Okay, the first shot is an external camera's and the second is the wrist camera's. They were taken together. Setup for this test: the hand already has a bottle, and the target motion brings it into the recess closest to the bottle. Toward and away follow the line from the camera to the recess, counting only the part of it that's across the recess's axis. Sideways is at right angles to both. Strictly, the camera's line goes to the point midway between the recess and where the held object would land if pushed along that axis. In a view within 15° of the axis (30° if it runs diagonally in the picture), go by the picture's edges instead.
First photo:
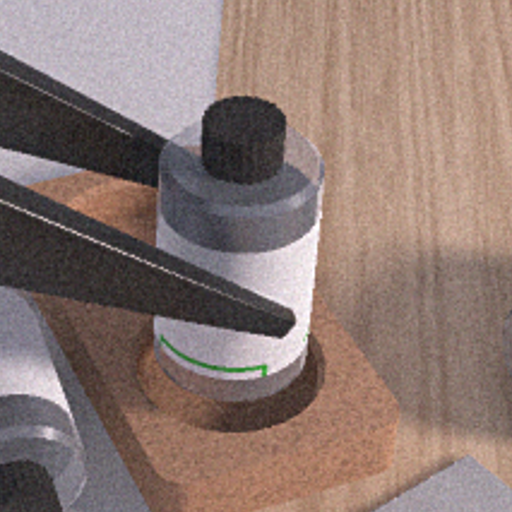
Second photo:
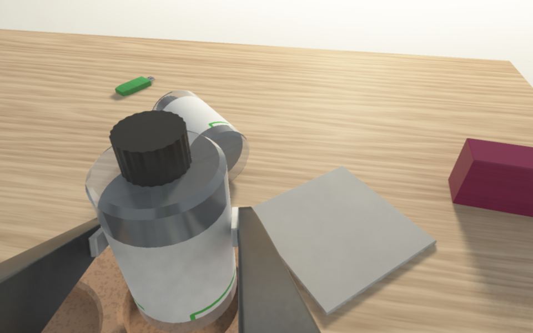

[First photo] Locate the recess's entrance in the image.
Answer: [227, 361]
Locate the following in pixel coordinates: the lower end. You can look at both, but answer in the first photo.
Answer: [229, 352]
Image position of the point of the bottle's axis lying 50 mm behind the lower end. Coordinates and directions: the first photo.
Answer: [238, 209]
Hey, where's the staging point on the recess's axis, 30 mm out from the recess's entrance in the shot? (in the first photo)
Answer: [232, 280]
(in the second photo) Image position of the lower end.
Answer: [187, 286]
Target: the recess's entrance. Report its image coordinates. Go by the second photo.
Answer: [182, 294]
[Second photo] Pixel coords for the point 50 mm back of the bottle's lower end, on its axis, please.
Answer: [166, 202]
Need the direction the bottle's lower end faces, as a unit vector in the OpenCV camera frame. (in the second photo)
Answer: [0.00, 0.76, 0.65]
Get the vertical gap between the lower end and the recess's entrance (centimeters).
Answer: 0.68 cm
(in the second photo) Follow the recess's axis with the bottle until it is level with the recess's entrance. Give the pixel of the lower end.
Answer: [190, 295]
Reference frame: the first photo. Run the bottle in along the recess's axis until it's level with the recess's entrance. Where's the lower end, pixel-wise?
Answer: [228, 370]
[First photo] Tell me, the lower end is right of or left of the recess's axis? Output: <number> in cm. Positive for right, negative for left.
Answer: 0.04
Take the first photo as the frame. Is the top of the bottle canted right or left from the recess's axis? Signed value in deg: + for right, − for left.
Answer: 0
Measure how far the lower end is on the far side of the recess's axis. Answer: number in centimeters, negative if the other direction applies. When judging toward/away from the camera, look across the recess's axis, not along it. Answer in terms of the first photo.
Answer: -0.34
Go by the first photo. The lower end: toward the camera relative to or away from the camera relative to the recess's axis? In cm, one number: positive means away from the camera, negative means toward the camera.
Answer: -0.34
